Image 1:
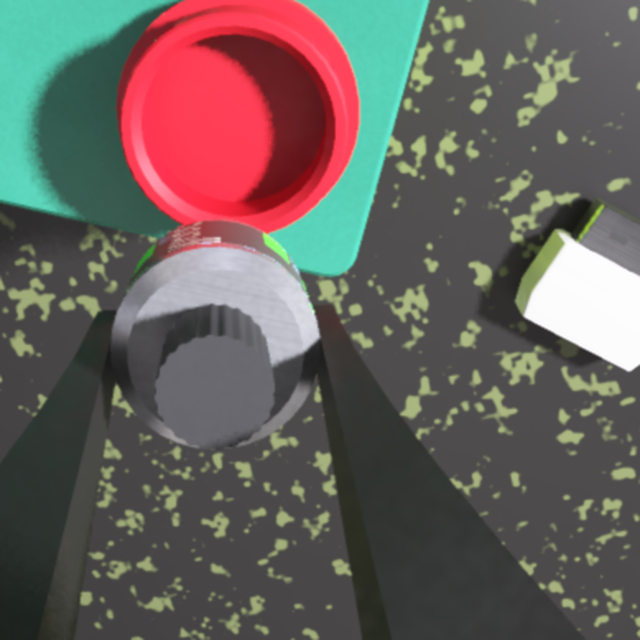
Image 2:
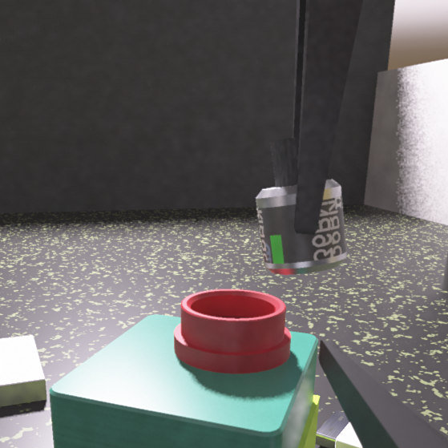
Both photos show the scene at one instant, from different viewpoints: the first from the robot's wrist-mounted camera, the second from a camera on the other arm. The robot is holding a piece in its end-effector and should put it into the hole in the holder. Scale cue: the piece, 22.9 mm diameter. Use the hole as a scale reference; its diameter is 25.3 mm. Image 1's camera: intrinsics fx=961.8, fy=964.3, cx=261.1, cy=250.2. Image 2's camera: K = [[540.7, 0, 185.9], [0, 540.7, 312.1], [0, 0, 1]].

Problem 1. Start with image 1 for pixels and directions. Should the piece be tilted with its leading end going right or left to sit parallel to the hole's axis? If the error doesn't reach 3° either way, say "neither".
neither
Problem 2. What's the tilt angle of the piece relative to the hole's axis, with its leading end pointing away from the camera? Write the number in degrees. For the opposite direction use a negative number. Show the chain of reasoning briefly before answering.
Leading end at (216, 303)
30 mm back along its center line: (215, 376)
If it were straight, that would be at (191, 421)
The difference has a component of 47.5 px closer to the camera
At about 8.75 px/mm, that's 47.5 / 8.75 = 5.4 mm
Its tail end leans asin(5.4 / 30) = 10° that way, so its leading end points farther from the camera
=> 10
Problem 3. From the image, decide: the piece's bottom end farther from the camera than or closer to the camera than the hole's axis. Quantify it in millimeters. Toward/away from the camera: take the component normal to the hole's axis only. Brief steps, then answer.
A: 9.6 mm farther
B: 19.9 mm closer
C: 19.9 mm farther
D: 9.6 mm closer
Image 1: leading end at (216, 303), hole at (233, 130)
Image 2: leading end at (305, 267), hole at (233, 303)
Let g be the gap along the axis, d the offset away from image 1's camera, and s the offset to the right in image 1
s ≈ 3.3 mm
In image 1 it looks 22.0 mm out along the axis: 0.24 g + 0.97 d - 0.05 s = 22.0
In image 2 it looks 10.7 mm out along the axis: 0.95 g - 0.08 d + 0.29 s = 10.7
Solving: g = 11.9 mm, d = 19.9 mm
=> C
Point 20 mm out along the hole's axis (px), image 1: (221, 171)
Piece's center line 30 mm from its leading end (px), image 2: (294, 158)
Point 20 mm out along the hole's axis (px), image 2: (235, 236)
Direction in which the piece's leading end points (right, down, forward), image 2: [0.15, 0.96, 0.22]
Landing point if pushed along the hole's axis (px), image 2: (302, 308)
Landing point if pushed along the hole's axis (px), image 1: (223, 269)
